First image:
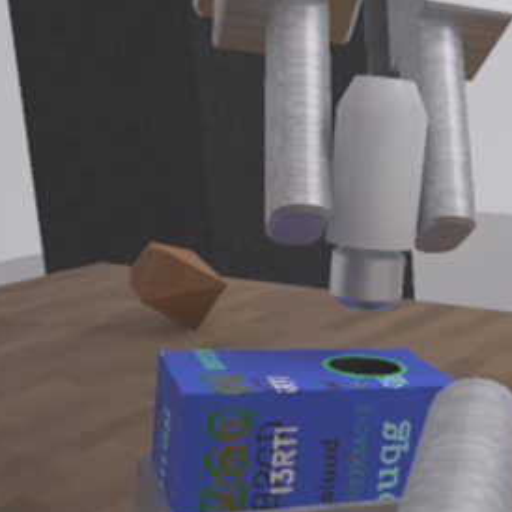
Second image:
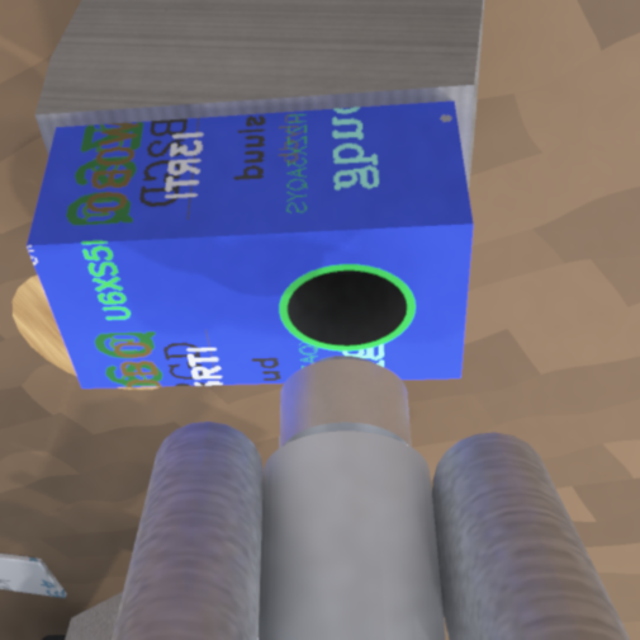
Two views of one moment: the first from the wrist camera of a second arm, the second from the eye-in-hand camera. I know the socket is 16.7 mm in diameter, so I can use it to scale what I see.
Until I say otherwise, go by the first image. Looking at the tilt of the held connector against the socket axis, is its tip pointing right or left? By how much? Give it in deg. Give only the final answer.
0 degrees
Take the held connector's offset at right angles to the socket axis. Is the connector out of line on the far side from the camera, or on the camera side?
On the far side from the camera, 1.6 mm.
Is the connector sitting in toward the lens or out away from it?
out
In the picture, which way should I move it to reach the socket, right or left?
right
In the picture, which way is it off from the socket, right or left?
left
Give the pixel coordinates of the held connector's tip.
(364, 304)
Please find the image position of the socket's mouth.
(364, 366)
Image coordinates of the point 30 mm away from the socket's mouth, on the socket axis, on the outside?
(377, 234)
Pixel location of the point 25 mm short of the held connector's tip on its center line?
(374, 194)
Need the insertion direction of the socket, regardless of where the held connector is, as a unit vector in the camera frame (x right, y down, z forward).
[-0.11, 0.99, 0.11]
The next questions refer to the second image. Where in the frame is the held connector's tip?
(343, 381)
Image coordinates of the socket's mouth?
(346, 309)
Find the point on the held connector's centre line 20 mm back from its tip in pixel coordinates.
(347, 521)
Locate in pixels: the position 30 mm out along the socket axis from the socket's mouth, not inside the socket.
(353, 501)
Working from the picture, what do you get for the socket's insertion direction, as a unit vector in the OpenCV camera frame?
[0.07, -0.75, 0.66]
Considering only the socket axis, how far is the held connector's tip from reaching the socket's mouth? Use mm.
13.7 mm
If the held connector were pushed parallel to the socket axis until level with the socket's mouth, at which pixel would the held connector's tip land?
(340, 300)
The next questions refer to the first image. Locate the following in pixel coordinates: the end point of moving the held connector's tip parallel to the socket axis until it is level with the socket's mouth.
(358, 363)
